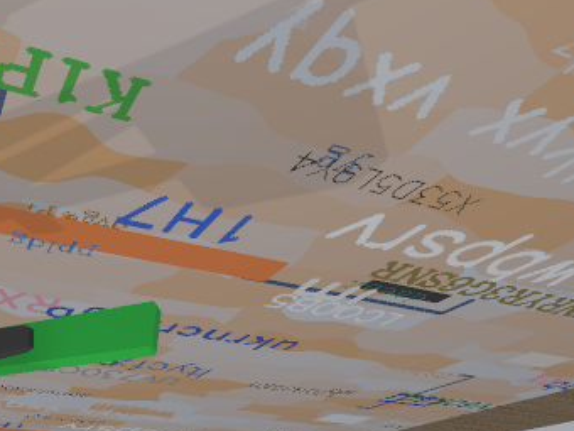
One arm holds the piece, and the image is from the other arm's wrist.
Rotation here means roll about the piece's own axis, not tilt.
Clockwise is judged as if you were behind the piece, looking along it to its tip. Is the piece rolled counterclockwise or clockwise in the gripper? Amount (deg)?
Counterclockwise, 12 degrees
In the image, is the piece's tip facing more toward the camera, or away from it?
Toward
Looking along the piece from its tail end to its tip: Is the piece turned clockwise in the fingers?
No
